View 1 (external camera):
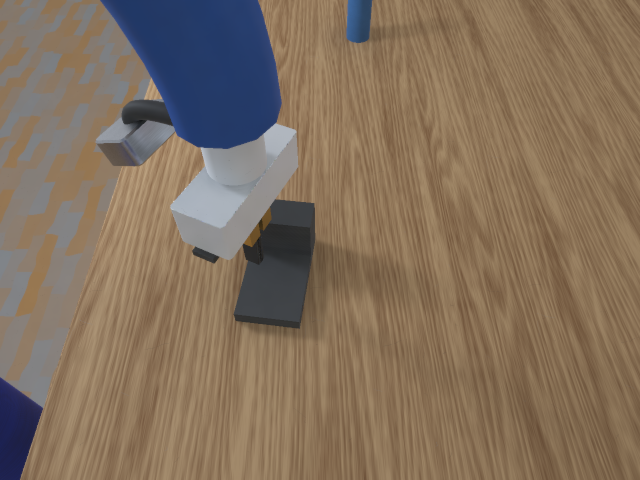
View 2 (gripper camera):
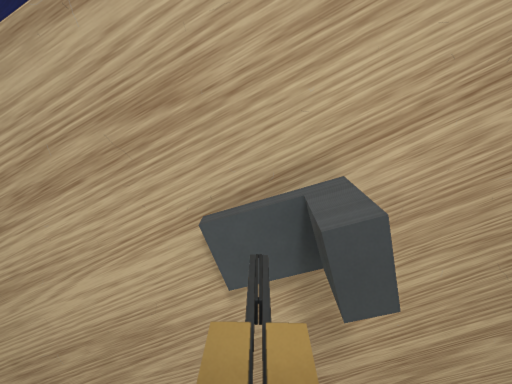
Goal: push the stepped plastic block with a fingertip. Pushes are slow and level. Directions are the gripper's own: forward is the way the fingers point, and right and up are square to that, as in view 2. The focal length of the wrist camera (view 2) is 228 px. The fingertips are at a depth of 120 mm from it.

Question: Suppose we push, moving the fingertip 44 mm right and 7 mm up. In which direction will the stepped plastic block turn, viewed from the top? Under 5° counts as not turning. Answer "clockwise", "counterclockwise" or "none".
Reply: clockwise

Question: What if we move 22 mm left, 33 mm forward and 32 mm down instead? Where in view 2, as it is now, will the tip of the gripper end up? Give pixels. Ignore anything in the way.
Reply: (227, 270)

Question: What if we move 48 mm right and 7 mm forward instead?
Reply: (346, 257)
